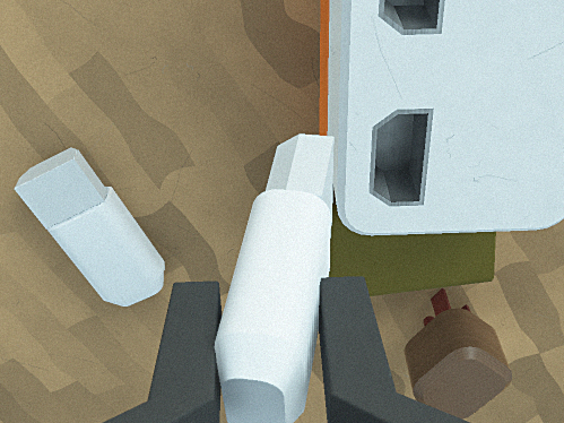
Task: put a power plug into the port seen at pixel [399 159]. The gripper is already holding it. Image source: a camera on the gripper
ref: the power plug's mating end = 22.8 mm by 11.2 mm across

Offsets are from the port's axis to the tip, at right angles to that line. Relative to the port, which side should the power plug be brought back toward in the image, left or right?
Right

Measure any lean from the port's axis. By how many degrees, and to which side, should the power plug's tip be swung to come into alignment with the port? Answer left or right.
14 degrees, left

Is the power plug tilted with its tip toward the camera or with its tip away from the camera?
It's tilted 11° with its tip toward the camera.

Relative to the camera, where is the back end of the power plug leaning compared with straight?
Away from the camera

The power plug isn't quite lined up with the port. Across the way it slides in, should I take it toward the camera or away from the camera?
away

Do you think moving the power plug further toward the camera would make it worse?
Yes

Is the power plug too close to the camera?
Yes.
